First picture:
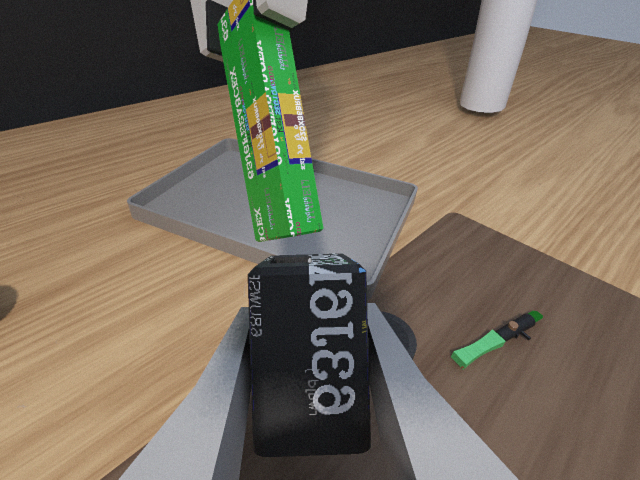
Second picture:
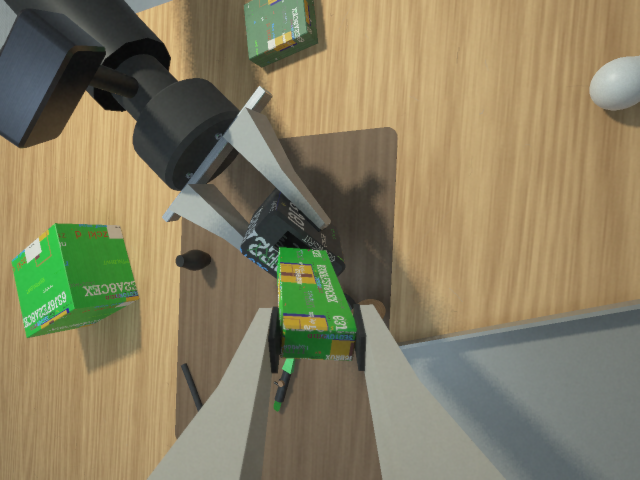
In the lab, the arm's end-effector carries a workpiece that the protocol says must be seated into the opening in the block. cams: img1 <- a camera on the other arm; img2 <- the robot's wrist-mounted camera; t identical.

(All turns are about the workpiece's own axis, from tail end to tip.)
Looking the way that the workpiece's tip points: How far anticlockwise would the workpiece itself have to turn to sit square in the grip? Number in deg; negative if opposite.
9
